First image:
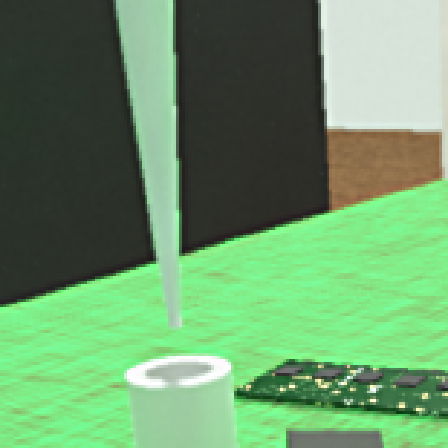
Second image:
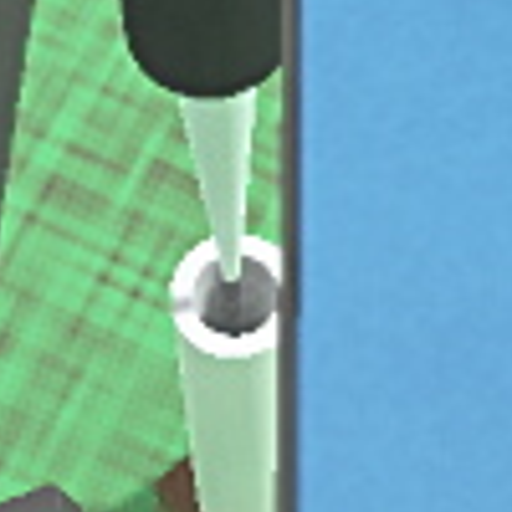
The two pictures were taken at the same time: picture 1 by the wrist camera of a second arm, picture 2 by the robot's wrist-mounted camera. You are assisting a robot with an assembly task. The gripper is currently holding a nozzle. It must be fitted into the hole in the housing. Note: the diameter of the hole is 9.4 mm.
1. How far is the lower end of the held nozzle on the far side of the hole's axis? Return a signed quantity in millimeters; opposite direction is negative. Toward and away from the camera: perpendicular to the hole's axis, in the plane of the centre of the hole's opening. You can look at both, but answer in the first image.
-0.3

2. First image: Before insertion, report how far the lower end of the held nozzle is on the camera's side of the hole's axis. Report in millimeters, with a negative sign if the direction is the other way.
+0.3
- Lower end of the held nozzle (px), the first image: [174, 327]
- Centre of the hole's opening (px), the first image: [178, 370]
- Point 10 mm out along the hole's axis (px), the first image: [171, 295]
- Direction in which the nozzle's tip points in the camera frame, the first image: [0.09, 0.93, 0.37]
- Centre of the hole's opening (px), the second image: [234, 294]
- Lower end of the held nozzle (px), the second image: [231, 274]
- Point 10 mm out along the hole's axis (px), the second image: [231, 256]
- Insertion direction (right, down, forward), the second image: [0.01, 0.60, 0.80]
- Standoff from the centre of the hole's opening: 5.9 mm
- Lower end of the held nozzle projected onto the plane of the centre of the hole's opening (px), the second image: [233, 296]
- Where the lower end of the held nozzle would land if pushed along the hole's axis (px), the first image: [179, 371]
